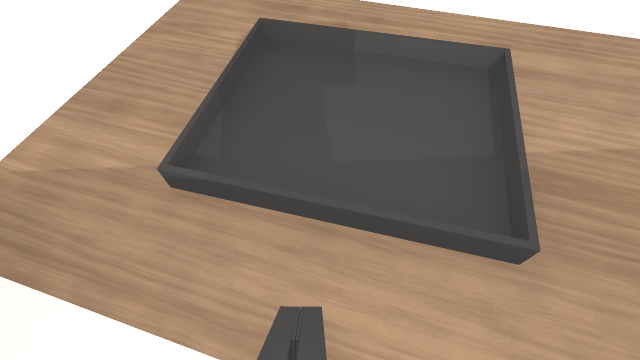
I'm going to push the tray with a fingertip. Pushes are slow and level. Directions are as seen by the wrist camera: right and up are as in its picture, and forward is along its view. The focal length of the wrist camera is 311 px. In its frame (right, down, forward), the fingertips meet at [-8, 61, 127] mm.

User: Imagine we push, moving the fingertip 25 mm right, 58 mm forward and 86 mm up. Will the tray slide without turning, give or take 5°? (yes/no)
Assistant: yes
